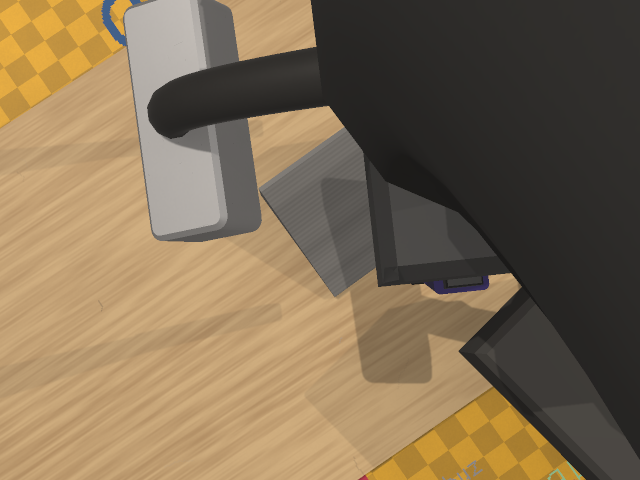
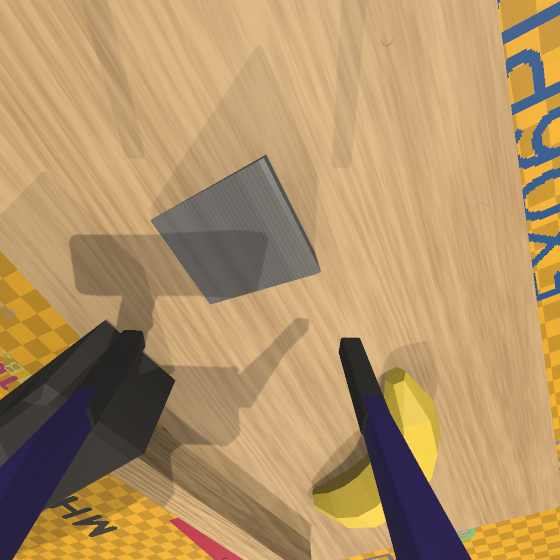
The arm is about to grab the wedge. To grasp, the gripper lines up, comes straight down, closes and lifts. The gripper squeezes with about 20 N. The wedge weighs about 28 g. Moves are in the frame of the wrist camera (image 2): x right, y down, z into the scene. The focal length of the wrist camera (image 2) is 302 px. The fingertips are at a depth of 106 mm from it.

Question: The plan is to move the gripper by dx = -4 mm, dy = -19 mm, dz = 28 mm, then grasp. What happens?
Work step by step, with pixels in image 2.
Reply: Open fingertips: (165, 284) and (318, 290)
Their height above the table: 6 mm
Way in: clear.
The fingers overlap it by 7 mm from their tips.
They meet a corner or a slope.
That's too steep for friction to hold.
Answer: It slips out of the fingers as they lift.
